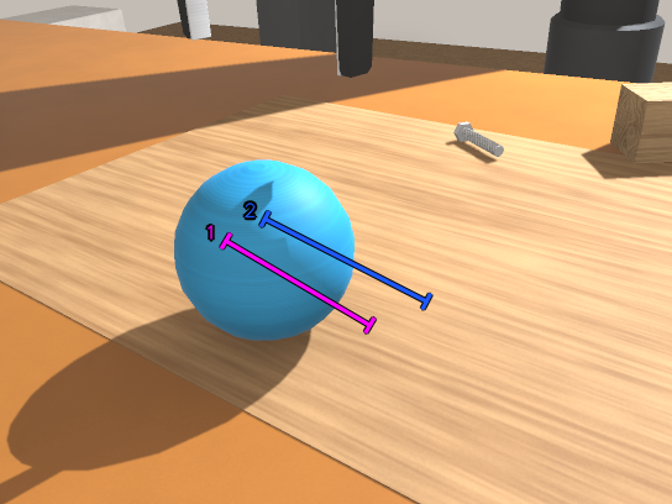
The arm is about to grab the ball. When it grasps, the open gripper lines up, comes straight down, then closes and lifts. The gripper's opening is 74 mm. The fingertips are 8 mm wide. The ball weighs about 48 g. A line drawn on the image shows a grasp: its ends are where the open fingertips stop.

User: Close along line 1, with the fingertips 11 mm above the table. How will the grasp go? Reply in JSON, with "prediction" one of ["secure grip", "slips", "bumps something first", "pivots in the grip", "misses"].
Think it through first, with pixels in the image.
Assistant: Open fingertips: (225, 240) and (369, 325)
Way in: clear.
The fingers overlap it by 42 mm from their tips.
Width at the pads: 51 mm
Once gripped, the pads press on it about 10° from head-on.
Weight: about 48 g
Center of mass: (266, 251), 10 mm horizontally from the middle of where it's gripped
The pads can hold that.
Answer: {"prediction": "secure grip"}
